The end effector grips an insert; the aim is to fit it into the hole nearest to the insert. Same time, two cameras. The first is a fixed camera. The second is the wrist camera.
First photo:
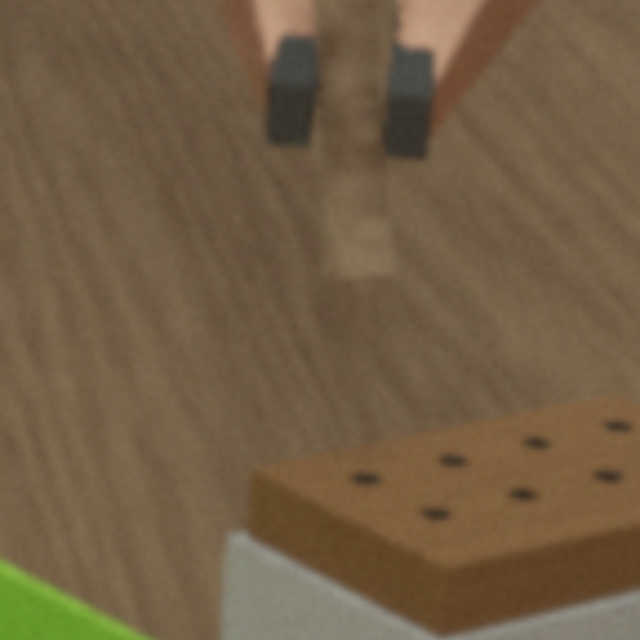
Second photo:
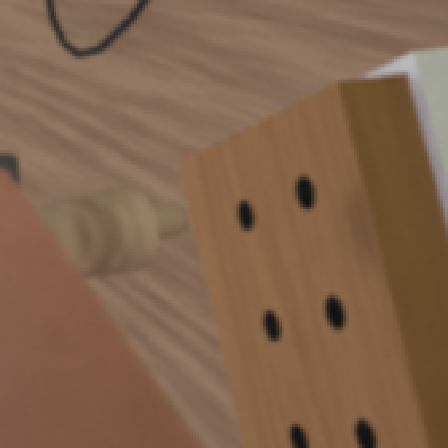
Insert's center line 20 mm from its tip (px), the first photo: [354, 178]
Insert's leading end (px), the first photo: [362, 329]

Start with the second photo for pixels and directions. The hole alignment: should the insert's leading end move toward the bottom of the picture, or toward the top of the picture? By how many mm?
0 mm

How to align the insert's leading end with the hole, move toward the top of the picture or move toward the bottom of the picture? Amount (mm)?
0 mm

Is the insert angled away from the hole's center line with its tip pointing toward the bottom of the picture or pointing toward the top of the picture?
Up
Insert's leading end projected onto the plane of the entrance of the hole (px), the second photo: [324, 193]
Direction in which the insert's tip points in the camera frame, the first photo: [0.05, 1.00, 0.04]
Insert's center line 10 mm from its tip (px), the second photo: [110, 232]
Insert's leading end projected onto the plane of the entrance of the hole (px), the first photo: [353, 469]

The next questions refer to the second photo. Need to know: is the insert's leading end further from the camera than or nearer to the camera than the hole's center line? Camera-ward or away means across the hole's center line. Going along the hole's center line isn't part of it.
Nearer

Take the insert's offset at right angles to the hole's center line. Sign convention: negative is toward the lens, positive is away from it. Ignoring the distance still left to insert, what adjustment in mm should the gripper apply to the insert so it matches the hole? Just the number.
4
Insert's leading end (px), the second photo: [177, 218]

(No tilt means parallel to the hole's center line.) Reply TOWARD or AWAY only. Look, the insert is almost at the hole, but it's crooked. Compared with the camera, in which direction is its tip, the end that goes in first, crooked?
AWAY

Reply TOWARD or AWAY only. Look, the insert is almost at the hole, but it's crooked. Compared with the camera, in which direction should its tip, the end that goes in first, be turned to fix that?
TOWARD
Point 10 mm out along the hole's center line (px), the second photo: [233, 204]
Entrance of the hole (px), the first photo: [366, 479]
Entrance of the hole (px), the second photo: [305, 192]

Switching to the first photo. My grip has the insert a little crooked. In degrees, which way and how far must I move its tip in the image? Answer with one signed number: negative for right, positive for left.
6°

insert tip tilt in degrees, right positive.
6
